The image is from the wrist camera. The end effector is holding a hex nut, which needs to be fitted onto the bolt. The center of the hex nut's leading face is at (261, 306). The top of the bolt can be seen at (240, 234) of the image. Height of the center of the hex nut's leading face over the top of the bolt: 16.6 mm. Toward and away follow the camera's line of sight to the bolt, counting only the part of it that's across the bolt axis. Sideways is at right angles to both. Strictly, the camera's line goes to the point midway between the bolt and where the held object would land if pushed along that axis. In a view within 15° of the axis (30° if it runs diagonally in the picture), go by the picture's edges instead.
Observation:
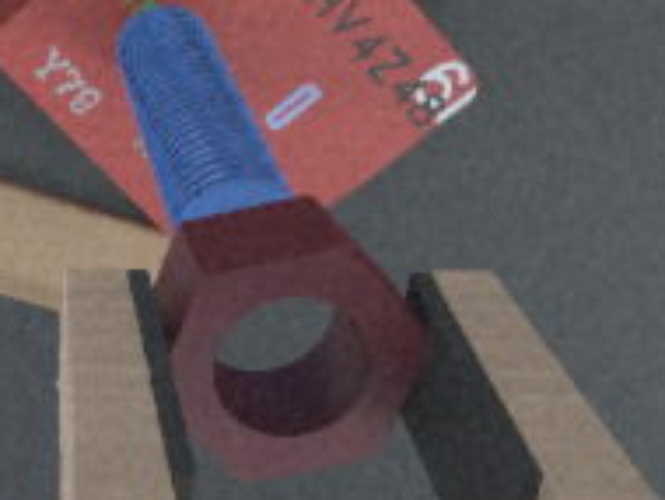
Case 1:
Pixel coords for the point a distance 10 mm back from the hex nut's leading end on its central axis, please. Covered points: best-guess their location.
(283, 351)
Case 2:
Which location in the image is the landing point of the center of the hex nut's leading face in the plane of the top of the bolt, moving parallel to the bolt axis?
(233, 235)
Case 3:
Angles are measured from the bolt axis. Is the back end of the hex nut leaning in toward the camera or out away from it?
toward
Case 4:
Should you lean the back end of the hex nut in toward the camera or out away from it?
away
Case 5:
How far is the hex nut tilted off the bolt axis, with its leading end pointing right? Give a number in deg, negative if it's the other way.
-2
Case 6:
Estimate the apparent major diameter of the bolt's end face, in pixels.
118
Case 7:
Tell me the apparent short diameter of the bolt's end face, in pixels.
100
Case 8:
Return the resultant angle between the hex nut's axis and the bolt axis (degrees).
4
